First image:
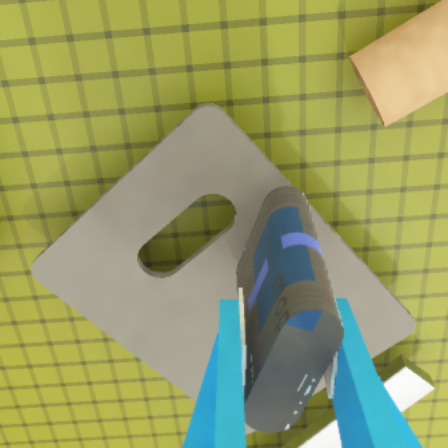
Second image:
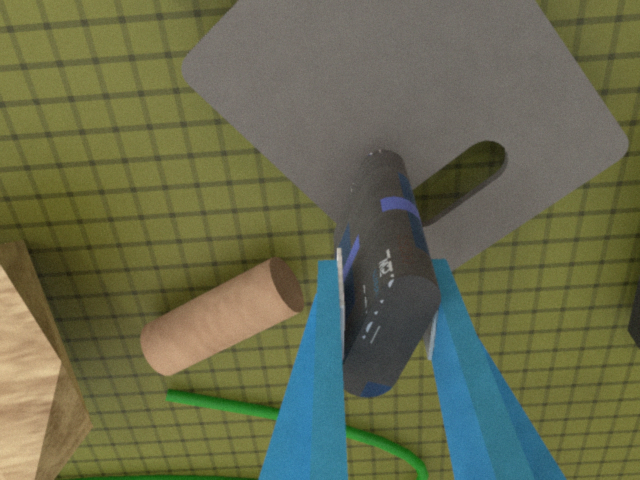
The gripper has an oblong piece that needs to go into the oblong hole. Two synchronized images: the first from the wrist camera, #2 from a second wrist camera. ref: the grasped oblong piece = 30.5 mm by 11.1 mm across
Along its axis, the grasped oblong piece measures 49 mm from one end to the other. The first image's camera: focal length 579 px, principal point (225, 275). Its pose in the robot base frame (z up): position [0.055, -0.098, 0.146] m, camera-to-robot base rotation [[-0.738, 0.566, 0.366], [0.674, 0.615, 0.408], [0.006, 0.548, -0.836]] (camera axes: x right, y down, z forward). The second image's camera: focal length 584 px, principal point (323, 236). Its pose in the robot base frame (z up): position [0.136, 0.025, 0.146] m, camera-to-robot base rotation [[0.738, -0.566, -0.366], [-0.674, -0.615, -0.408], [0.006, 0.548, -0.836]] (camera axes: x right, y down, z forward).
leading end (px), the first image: (270, 240)
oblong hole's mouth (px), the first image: (185, 237)
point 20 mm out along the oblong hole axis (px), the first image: (181, 280)
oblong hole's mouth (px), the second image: (452, 185)
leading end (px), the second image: (368, 203)
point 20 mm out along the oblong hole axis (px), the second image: (469, 227)
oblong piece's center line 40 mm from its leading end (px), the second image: (382, 307)
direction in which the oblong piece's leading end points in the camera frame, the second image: [-0.01, -0.55, 0.84]
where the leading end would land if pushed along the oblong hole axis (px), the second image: (366, 193)
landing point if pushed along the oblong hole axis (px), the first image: (269, 230)

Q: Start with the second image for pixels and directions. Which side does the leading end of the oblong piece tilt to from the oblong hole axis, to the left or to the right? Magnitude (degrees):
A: 0°

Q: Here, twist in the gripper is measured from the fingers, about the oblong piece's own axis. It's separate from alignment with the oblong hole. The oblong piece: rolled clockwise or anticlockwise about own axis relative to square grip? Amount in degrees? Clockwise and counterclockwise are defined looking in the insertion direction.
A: clockwise, 19°

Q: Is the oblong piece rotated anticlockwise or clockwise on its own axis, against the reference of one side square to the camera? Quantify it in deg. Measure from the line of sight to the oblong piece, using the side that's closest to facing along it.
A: clockwise, 28°

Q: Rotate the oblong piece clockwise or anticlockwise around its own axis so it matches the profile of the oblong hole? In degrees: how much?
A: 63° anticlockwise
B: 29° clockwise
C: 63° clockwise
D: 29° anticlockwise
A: B

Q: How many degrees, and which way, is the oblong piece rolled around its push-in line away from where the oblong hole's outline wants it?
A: 29° counterclockwise.

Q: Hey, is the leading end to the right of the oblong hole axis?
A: no

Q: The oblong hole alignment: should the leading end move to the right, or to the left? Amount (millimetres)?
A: right, 21.4 mm

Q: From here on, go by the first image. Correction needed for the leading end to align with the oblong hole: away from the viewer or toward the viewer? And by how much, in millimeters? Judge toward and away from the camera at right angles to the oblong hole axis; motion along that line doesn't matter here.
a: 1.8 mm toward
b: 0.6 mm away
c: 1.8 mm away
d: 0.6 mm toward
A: c

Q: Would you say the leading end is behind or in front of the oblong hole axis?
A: in front
